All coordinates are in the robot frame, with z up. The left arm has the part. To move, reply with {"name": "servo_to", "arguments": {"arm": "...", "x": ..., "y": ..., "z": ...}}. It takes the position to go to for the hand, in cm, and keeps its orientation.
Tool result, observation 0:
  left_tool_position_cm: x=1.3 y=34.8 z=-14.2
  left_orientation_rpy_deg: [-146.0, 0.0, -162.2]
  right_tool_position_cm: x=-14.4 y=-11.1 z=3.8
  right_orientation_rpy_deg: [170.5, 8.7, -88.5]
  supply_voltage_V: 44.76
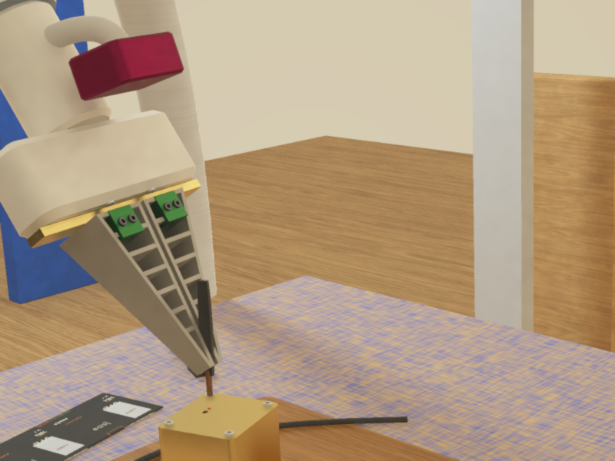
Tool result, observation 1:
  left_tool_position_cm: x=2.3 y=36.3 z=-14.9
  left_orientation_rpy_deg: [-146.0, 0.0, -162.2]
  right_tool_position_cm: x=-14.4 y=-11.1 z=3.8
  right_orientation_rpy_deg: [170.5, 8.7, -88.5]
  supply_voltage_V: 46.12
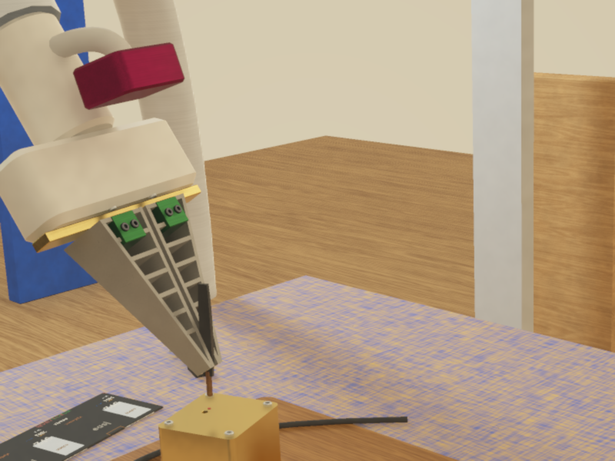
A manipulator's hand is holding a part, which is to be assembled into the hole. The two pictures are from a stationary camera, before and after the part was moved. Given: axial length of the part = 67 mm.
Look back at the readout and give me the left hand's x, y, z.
x=2.3 y=36.3 z=-14.9
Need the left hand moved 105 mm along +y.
{"name": "servo_to", "arguments": {"arm": "left", "x": 2.3, "y": 46.8, "z": -14.9}}
